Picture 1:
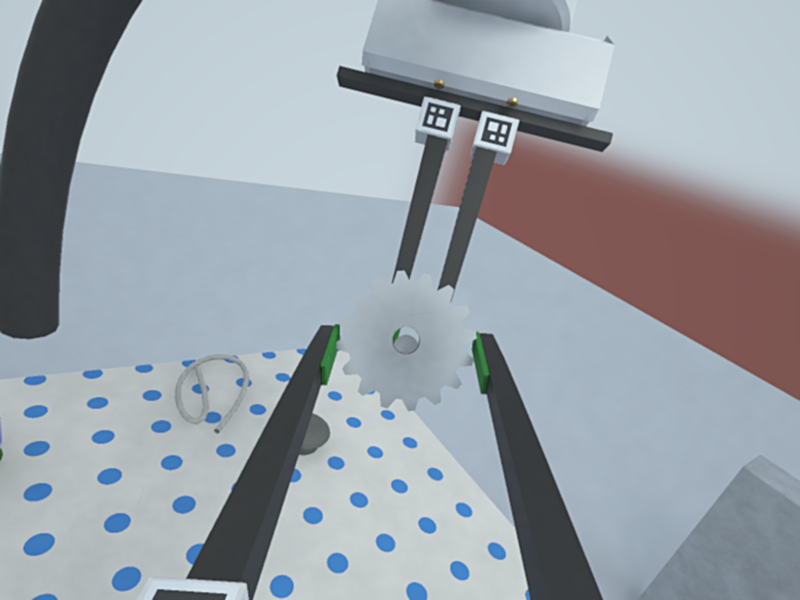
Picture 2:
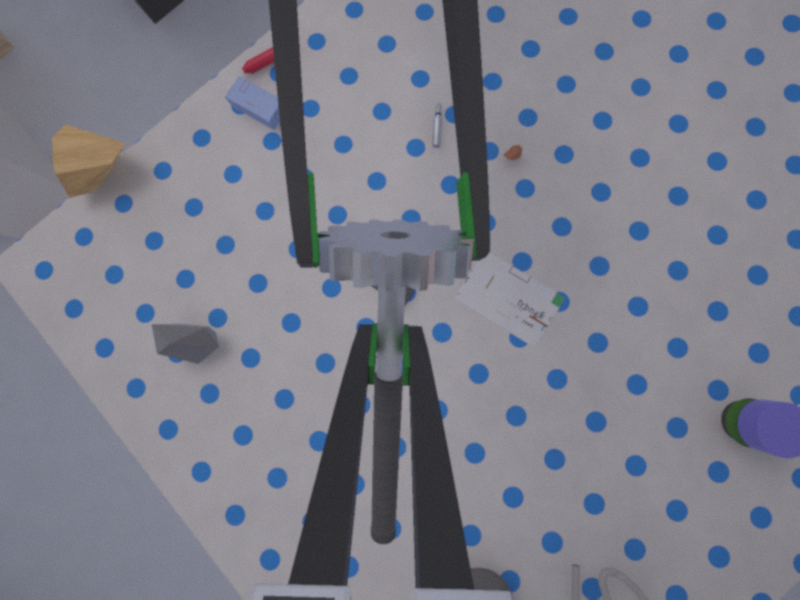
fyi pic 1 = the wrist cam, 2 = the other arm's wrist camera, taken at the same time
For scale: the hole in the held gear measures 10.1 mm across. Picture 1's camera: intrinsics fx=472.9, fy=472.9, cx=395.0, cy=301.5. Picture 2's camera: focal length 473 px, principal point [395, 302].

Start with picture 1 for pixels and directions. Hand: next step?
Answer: Swing the held gear's tail end 3° up in the image, pivoting on its leading end. Move the held gear 3 mm down in the image. Then guide it straight on.
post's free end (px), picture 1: [406, 347]
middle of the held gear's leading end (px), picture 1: [406, 339]
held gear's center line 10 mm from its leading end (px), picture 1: [406, 340]
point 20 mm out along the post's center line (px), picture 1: [406, 345]
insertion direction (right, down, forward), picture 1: [0.02, 0.13, 0.99]
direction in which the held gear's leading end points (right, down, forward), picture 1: [0.02, 0.07, 1.00]
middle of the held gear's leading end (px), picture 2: [394, 265]
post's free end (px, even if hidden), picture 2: [392, 268]
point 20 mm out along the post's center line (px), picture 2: [394, 209]
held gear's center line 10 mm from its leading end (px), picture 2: [395, 235]
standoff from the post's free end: 2 mm
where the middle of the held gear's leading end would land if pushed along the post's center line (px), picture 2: [394, 270]
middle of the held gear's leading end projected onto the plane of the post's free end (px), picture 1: [406, 340]
